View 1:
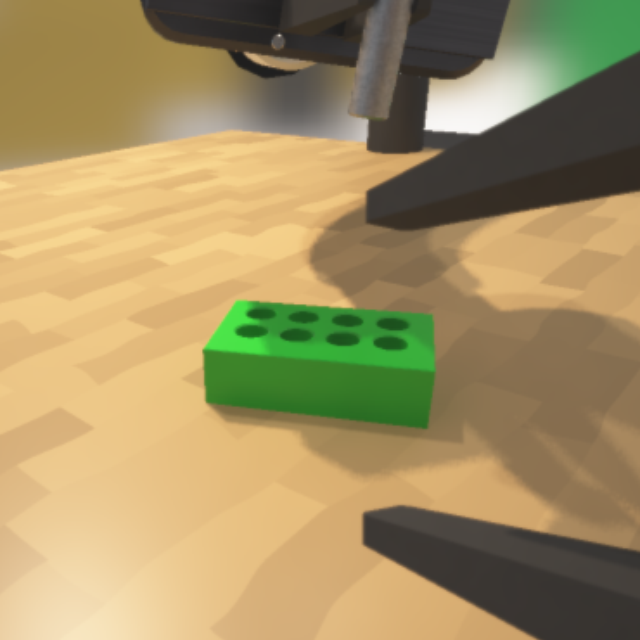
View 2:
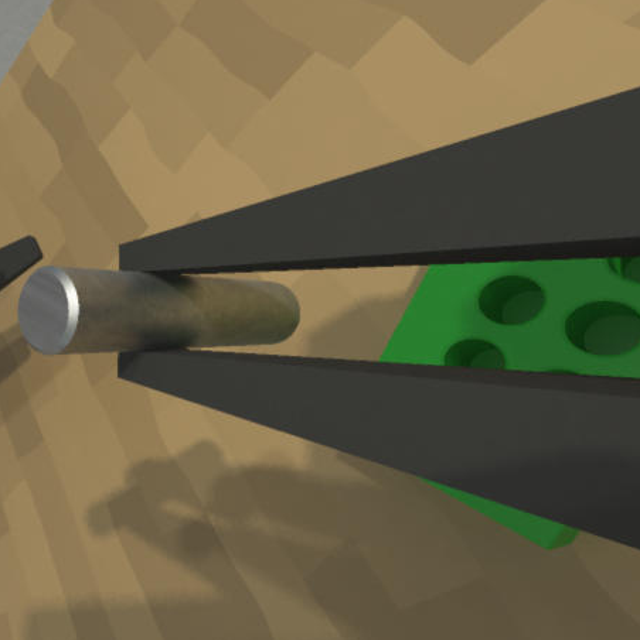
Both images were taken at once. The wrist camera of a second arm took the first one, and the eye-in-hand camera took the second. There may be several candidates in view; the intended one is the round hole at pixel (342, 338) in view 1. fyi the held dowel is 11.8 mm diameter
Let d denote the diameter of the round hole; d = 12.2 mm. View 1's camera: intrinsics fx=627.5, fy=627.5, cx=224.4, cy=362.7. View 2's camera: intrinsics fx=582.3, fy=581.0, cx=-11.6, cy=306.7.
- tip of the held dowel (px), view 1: (366, 117)
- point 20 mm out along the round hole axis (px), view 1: (345, 286)
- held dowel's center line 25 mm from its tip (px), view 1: (387, 21)
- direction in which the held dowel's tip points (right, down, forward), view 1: [-0.12, 0.89, 0.44]
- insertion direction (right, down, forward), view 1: [0.03, 0.89, 0.46]
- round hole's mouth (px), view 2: (472, 362)
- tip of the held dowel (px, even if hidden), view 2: (270, 313)
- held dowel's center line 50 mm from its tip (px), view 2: (76, 310)
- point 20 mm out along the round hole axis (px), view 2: (444, 352)
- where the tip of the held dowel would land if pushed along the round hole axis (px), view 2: (423, 359)
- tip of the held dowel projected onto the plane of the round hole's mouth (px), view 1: (351, 350)
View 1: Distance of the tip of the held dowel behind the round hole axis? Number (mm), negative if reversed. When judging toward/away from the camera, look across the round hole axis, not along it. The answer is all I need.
-9.8
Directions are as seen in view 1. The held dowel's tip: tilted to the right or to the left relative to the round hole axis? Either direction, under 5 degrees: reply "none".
left
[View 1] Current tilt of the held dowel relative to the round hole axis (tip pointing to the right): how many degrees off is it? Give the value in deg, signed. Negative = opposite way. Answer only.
-8
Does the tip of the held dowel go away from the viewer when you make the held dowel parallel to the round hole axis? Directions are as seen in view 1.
yes
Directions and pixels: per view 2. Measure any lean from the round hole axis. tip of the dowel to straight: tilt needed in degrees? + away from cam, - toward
-3°
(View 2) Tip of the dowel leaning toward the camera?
No
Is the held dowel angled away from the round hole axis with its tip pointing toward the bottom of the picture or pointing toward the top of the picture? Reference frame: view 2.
up
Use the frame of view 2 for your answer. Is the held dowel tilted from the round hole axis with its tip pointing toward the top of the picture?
yes
